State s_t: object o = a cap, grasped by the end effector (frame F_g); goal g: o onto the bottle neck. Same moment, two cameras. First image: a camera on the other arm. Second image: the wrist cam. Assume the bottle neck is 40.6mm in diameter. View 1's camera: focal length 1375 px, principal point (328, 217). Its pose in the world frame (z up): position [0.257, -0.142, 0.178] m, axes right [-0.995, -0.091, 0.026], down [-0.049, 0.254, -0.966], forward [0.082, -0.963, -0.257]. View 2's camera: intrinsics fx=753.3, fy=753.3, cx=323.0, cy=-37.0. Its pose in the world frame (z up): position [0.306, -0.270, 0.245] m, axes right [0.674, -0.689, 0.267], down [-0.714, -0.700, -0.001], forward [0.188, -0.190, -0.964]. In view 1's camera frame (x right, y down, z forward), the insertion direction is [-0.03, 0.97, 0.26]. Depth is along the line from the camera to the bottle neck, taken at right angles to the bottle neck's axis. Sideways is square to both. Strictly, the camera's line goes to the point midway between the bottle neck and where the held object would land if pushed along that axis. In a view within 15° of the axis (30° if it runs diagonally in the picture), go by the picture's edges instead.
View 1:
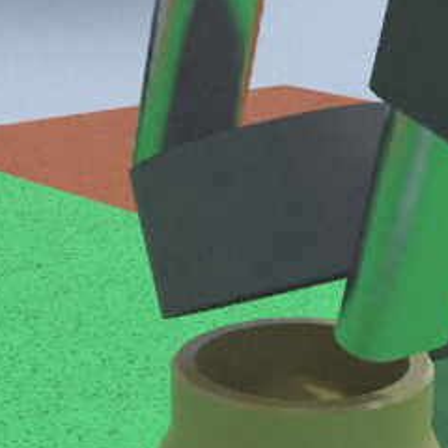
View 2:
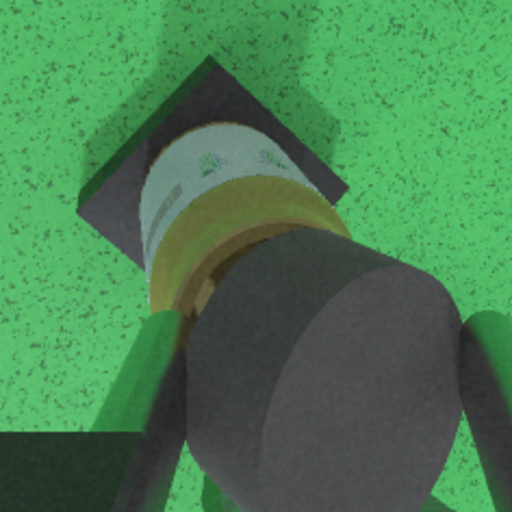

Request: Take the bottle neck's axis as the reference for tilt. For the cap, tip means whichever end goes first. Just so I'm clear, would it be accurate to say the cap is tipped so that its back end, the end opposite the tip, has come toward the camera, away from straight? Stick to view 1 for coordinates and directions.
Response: No
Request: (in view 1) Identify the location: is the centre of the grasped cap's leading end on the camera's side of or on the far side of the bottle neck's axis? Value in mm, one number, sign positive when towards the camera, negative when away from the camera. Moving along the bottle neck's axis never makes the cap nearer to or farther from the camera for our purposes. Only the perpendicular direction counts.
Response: 0.2
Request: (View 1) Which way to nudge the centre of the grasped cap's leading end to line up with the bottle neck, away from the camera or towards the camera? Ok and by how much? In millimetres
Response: 0.2 mm away
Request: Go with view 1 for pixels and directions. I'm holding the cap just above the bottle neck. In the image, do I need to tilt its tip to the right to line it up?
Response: No
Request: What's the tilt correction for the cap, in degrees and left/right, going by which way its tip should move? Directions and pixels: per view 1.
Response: 15° left
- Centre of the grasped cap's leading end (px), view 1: (304, 285)
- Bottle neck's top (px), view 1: (302, 358)
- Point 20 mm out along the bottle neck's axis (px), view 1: (305, 234)
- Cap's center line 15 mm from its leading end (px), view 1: (281, 190)
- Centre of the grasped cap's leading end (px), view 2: (288, 353)
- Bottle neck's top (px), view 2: (275, 323)
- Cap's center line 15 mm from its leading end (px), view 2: (343, 390)
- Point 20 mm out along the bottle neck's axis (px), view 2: (299, 378)
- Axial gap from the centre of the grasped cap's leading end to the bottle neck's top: 11.9 mm
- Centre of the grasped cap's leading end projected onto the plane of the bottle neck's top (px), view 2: (274, 323)
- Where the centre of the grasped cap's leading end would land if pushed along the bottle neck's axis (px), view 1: (302, 359)
